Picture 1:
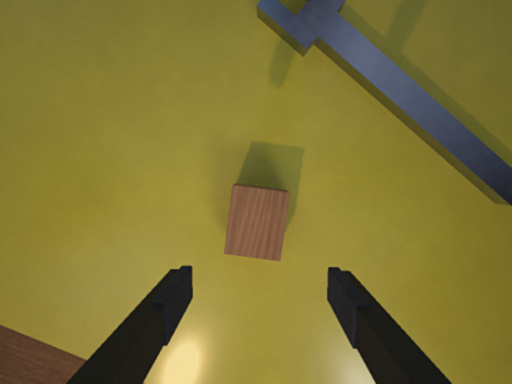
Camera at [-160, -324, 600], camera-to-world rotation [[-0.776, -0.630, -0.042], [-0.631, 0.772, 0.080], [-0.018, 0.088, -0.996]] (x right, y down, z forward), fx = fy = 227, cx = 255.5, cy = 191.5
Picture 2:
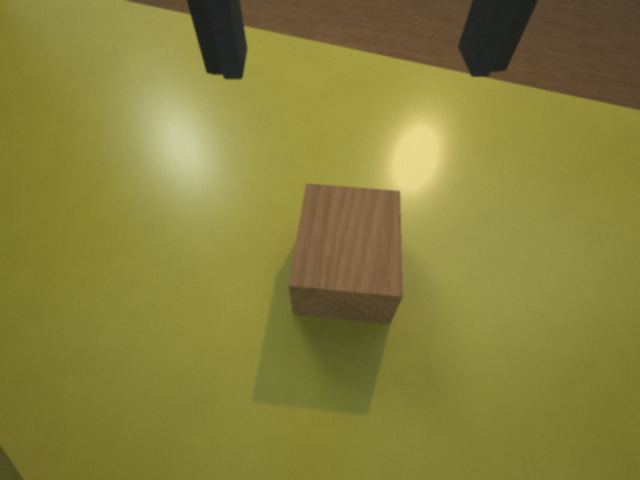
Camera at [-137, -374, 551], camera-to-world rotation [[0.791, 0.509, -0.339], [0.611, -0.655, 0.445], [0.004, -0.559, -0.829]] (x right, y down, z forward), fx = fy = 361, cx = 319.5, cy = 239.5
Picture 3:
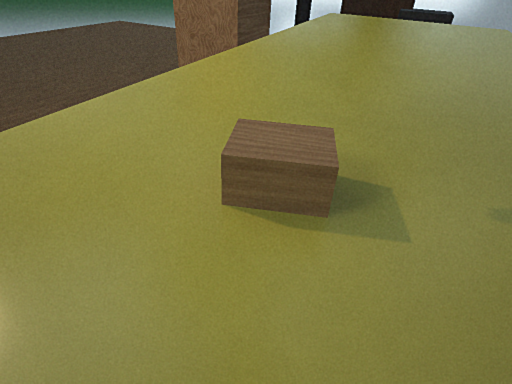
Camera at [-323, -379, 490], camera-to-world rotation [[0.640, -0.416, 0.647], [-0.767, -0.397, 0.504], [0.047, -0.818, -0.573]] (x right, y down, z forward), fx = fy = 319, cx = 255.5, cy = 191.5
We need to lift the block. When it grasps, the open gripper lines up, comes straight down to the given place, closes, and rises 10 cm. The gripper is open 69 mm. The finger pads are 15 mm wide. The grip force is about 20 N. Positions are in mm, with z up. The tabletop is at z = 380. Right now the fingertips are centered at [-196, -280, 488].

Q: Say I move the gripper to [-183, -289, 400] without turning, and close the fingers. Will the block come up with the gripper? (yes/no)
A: yes
